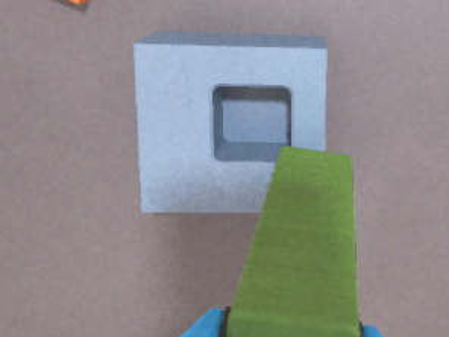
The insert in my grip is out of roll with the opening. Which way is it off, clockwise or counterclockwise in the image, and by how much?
Clockwise, by 8°.

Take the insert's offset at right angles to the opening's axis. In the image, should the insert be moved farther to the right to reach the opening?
No

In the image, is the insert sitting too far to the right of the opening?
Yes

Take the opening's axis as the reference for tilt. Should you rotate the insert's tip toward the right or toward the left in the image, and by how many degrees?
Toward the left, 2°

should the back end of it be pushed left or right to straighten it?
right

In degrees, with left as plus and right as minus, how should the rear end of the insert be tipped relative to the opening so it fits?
-2°

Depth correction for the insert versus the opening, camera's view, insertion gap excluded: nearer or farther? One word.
nearer

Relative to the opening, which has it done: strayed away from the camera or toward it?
away
